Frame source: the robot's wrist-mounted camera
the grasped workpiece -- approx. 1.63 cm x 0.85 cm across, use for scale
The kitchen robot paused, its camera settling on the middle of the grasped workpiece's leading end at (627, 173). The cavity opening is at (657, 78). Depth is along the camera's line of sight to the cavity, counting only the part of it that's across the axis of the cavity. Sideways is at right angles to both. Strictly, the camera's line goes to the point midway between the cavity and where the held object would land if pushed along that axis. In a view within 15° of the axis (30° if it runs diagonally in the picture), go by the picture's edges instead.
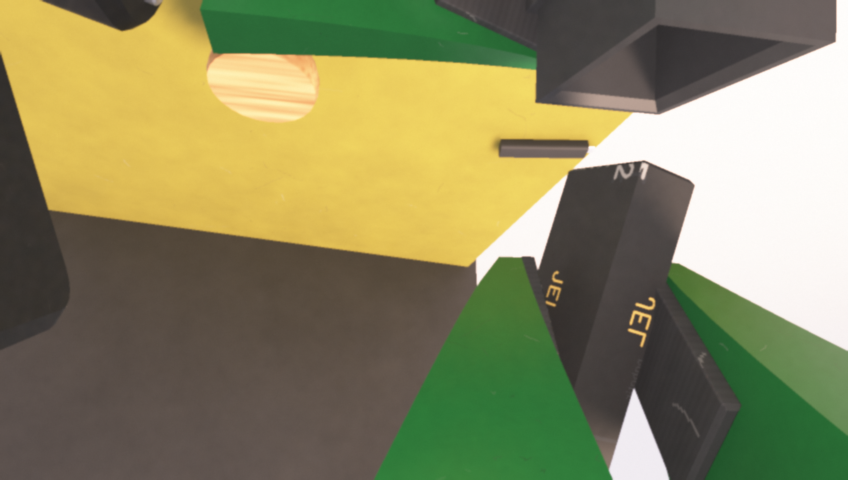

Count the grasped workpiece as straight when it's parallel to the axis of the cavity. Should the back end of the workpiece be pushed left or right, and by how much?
Right, 14°

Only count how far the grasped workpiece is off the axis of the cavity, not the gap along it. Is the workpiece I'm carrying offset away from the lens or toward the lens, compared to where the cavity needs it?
It's offset away from the lens.

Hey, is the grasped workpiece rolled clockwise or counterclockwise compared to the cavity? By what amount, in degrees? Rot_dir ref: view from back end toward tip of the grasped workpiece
clockwise, 7 degrees

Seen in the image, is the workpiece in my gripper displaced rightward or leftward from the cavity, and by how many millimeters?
Leftward, 3.5 mm

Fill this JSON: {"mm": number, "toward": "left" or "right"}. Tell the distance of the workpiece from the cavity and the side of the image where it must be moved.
{"mm": 3.5, "toward": "right"}

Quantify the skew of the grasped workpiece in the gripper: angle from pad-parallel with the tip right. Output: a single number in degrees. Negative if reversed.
15

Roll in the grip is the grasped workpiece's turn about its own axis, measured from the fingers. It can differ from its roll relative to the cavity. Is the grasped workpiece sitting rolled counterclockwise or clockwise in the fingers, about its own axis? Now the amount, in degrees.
clockwise, 20 degrees

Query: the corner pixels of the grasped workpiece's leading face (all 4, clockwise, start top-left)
(575, 168), (644, 159), (689, 179), (613, 184)

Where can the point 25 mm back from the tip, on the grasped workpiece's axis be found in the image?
(575, 344)

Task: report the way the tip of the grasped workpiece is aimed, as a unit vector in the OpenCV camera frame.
[0.30, -0.95, 0.03]

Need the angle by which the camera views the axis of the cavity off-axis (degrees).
71 degrees

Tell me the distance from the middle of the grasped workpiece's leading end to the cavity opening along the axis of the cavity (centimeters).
1.15 cm

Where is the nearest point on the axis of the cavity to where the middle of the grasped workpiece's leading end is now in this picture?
(655, 166)

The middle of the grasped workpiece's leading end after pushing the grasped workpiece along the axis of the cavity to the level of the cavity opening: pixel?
(629, 92)
